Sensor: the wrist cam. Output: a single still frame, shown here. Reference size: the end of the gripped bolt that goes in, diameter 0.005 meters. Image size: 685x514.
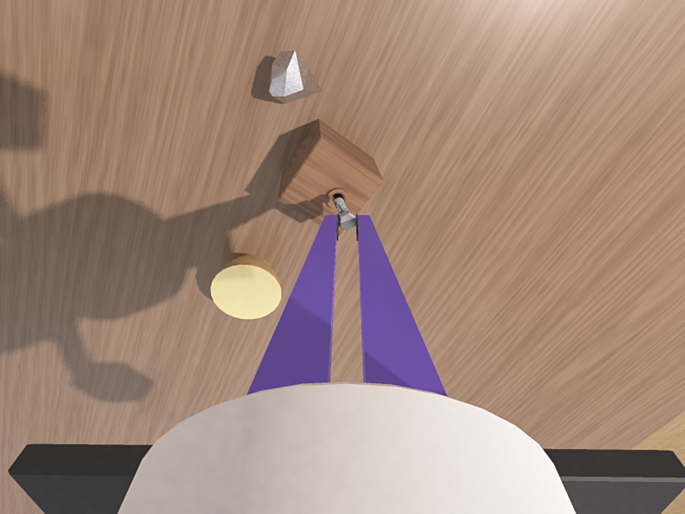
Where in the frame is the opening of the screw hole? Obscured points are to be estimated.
(337, 199)
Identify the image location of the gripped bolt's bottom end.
(338, 202)
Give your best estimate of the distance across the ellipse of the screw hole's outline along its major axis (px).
12 px
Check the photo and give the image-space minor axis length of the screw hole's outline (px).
11 px
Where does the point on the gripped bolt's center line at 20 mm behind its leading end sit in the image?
(347, 220)
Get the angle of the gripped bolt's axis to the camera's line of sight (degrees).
27°
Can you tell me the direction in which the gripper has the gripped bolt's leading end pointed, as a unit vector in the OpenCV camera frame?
[-0.21, -0.54, 0.82]
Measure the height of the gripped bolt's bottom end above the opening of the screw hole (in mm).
9.8 mm
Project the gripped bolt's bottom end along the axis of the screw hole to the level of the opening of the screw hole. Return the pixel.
(337, 194)
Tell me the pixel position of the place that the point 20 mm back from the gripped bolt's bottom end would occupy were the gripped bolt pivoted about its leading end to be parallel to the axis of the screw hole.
(341, 220)
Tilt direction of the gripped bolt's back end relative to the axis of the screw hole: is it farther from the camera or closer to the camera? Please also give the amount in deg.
farther, 1°
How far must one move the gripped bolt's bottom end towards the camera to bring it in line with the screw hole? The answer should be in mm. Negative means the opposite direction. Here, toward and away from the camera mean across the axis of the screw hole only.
-3.1
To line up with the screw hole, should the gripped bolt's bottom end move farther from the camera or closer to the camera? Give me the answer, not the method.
farther
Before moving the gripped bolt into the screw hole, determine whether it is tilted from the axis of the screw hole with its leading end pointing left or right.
left
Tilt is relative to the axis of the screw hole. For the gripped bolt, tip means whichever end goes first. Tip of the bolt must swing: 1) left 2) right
2
